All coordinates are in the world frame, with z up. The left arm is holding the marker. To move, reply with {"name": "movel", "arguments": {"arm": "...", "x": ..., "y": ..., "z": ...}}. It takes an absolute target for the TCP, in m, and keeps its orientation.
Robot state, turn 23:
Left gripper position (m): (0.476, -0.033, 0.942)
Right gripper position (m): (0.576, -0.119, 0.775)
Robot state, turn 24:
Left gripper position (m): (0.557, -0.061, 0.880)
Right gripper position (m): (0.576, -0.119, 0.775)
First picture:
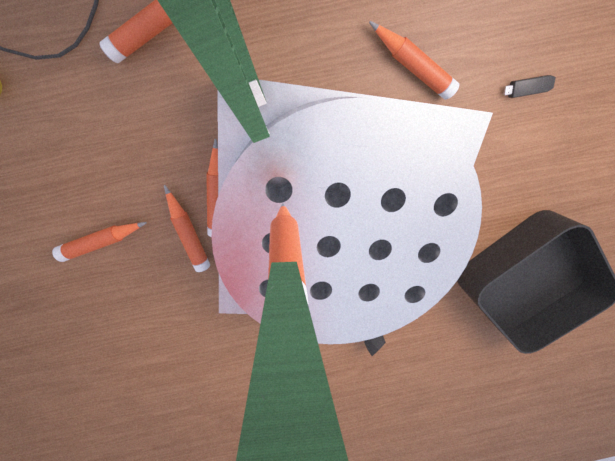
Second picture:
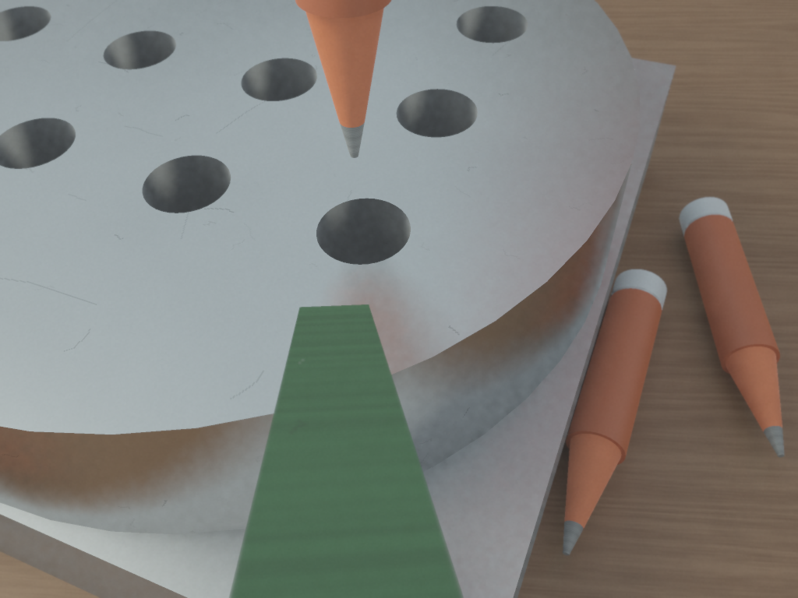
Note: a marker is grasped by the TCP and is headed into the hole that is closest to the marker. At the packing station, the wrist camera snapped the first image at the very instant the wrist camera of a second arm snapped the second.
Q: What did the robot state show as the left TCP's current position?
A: (0.557, -0.061, 0.880)
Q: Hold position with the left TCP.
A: {"name": "movel", "arguments": {"arm": "left", "x": 0.557, "y": -0.061, "z": 0.880}}
